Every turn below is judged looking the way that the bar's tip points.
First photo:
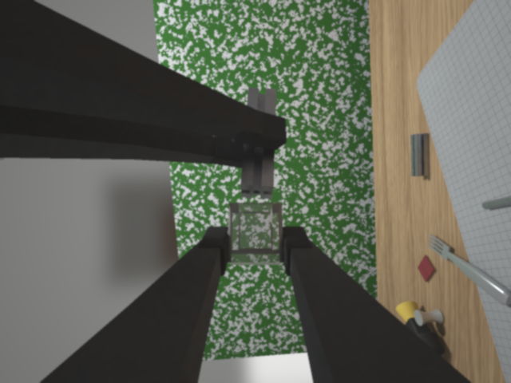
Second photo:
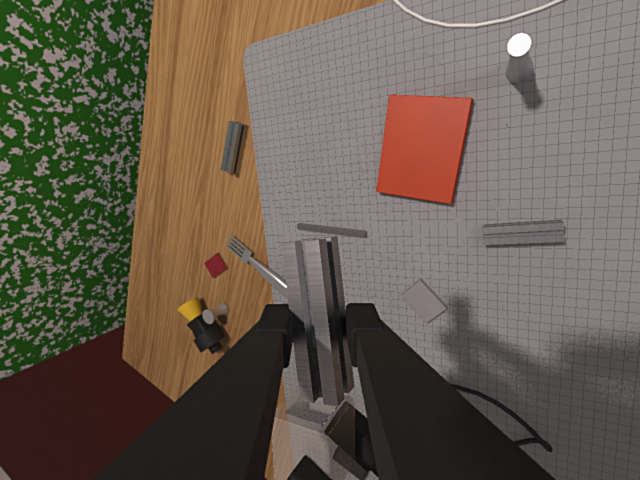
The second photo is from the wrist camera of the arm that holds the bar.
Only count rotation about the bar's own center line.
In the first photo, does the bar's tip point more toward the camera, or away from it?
toward
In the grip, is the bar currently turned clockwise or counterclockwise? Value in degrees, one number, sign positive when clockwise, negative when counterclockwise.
28
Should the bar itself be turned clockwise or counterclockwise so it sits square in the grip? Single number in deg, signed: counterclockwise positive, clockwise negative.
28
